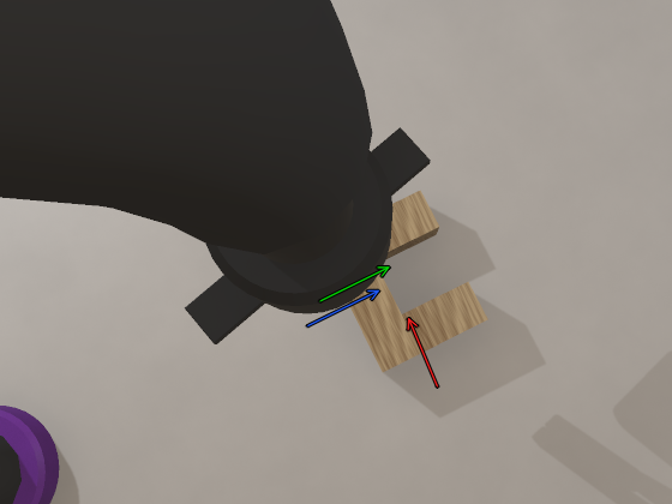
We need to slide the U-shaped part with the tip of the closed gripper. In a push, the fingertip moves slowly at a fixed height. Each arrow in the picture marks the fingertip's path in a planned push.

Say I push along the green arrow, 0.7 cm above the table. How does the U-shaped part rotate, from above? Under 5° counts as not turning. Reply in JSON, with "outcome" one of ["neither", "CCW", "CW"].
{"outcome": "CW"}

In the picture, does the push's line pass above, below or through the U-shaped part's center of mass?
Above it

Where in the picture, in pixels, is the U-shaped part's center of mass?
(394, 285)

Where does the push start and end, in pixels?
From (320, 301) to (388, 267)
